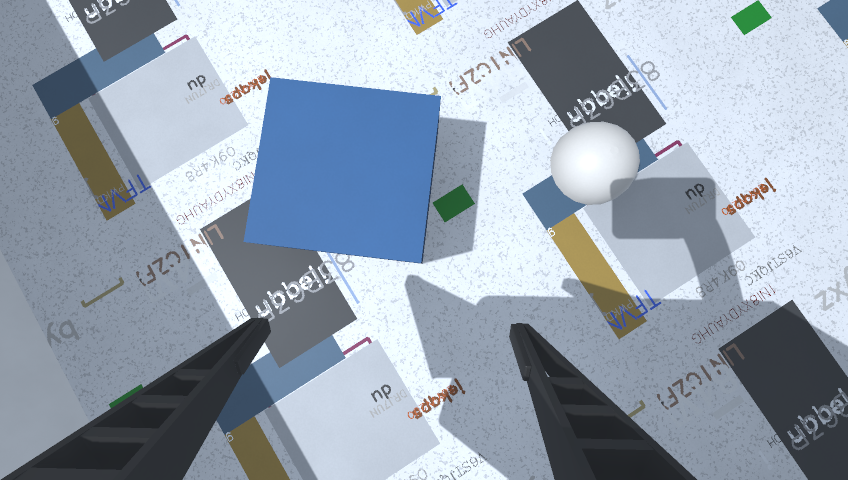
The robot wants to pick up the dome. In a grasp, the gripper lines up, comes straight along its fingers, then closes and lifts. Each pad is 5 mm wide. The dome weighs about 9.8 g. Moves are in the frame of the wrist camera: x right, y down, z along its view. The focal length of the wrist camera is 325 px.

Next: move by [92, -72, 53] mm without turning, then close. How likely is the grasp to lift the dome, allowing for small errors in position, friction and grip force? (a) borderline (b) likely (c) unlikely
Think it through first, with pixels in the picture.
Open fingertips: [533, 132] and [684, 134]
Their height above the table: 16 mm
Way in: clear.
The fingers overlap it by 6 mm from their tips.
They meet a corner or a slope.
That's too steep for friction to hold.
Answer: c

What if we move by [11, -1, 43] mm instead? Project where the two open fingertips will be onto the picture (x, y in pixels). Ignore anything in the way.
[346, 295] and [509, 298]

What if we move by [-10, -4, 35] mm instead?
[286, 290] and [458, 294]

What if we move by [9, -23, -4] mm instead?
[295, 243] and [546, 248]
